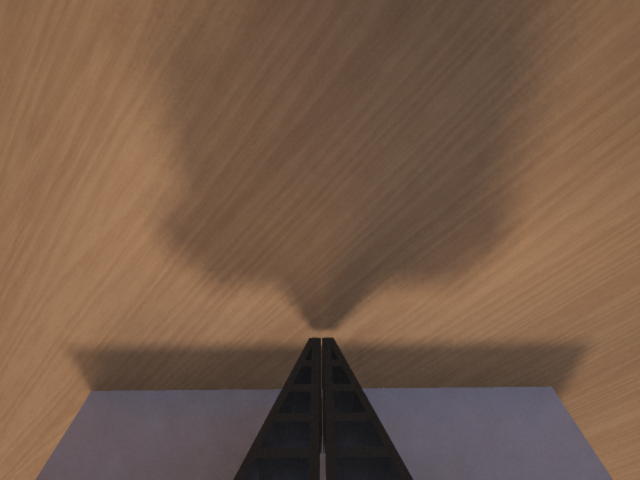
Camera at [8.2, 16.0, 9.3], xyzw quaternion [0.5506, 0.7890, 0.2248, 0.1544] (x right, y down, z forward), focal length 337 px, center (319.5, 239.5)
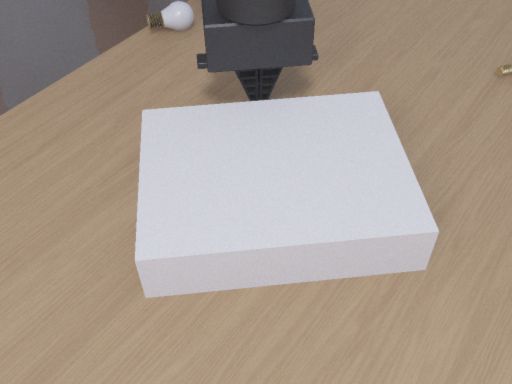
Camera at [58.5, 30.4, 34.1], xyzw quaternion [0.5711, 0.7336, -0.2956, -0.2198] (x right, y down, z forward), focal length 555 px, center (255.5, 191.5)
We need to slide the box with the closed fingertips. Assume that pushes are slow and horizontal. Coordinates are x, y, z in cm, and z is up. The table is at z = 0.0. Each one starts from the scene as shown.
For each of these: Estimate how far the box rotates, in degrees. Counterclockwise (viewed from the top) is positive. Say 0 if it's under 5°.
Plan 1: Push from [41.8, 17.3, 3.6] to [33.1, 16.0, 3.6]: -24
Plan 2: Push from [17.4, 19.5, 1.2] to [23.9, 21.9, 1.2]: 0
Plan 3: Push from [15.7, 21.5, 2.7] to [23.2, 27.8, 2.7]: -21
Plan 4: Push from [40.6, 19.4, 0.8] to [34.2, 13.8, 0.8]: -27
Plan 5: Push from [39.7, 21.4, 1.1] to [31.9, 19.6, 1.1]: -17
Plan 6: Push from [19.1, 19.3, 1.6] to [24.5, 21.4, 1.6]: 0
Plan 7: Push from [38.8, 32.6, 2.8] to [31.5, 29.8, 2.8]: 10
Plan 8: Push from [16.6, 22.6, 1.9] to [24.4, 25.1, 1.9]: -7
